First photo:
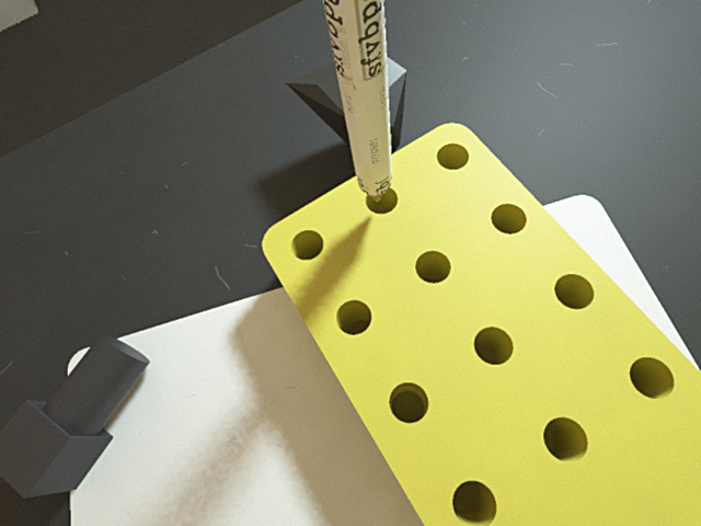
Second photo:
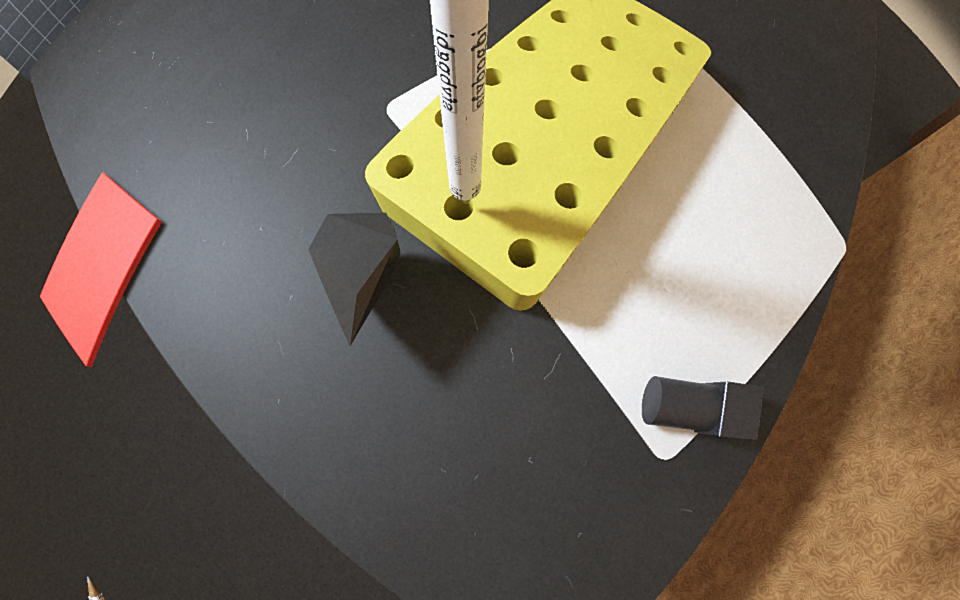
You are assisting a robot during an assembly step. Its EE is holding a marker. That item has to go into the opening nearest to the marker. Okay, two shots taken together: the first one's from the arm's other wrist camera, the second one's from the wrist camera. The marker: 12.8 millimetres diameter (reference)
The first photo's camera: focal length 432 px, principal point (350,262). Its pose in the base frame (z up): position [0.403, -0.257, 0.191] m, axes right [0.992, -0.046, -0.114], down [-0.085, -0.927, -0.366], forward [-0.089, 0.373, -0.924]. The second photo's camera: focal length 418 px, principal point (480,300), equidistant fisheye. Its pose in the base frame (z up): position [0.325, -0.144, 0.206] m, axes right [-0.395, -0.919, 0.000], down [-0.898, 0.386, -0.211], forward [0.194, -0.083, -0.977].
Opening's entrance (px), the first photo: (381,199)
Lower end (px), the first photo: (377,200)
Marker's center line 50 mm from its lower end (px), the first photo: (367,118)
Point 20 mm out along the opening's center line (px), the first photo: (379,172)
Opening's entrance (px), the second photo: (458,206)
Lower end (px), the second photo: (466,202)
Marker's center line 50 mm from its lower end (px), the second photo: (463,138)
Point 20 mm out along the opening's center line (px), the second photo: (456,186)
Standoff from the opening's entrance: 5 mm
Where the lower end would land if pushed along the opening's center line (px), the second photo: (466,207)
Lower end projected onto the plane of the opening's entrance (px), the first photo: (378,206)

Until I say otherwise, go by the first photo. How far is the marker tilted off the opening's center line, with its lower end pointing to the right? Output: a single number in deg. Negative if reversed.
0.1

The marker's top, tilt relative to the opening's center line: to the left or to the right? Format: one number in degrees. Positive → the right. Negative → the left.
-0.1

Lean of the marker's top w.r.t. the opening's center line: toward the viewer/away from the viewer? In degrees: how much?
Toward, 0.9°

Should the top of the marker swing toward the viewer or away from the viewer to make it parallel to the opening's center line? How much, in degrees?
Away, 0.9°

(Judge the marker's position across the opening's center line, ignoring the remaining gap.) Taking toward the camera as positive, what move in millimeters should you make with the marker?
-3 mm

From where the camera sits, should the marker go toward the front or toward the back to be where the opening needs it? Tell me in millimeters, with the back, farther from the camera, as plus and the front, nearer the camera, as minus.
+3 mm

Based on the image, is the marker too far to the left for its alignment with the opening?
Yes

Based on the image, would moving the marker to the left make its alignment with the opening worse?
Yes
